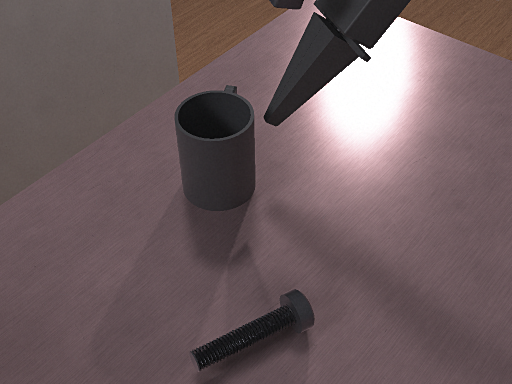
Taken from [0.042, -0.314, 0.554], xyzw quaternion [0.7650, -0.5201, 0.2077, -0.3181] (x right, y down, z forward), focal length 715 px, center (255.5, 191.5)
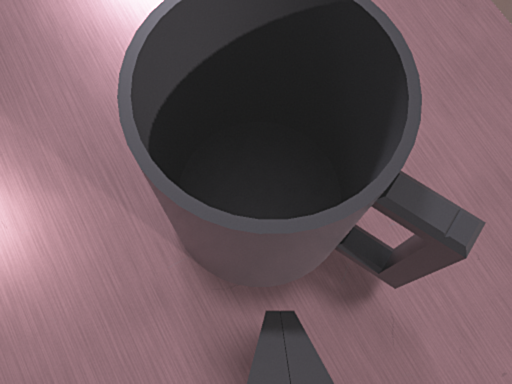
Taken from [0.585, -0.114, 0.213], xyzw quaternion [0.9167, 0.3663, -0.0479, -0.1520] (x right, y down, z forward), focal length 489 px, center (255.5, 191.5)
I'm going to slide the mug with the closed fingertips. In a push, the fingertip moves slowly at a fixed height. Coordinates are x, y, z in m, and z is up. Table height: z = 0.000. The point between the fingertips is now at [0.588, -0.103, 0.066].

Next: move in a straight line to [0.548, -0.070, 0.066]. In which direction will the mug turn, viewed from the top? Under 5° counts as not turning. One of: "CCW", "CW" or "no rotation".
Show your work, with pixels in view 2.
The push goes from [278, 332] to [257, 166].
In view 2, it goes mostly up.
The center of mass is at [276, 172]. Projected to the push's height, it's at [281, 147].
The push's line passes left of the center of mass.
Pushing up, left of the center of mass, turns it clockwise.
Answer: CW
